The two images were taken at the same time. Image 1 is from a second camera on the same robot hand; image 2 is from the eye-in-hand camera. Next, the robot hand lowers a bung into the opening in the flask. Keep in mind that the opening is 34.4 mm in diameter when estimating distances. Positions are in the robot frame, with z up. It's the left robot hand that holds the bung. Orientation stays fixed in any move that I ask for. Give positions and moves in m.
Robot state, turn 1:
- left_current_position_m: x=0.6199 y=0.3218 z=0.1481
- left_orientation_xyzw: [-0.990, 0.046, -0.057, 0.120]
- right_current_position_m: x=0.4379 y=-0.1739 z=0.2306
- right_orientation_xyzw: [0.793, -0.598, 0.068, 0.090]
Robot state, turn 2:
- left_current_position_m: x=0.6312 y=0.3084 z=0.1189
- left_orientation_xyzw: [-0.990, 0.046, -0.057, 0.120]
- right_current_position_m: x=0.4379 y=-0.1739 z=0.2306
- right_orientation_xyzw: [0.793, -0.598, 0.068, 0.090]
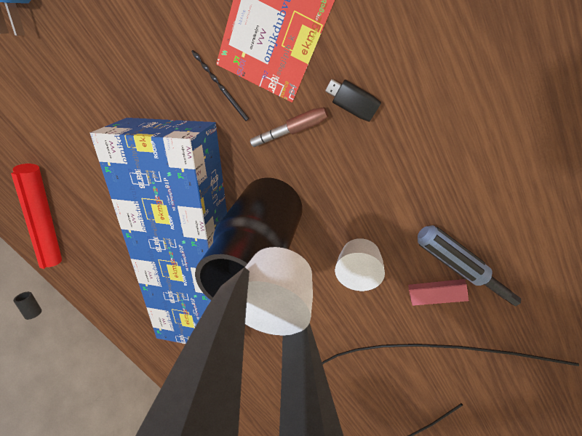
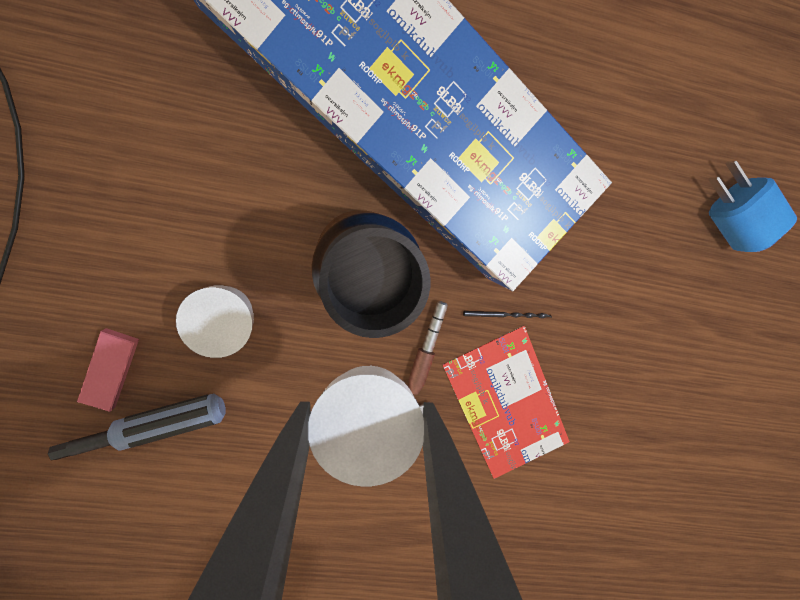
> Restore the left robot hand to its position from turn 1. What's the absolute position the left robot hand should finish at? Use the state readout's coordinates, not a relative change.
x=0.6199 y=0.3218 z=0.1481
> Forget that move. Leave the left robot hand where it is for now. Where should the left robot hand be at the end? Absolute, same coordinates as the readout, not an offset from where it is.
x=0.6312 y=0.3084 z=0.1189
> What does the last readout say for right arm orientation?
[0.793, -0.598, 0.068, 0.090]
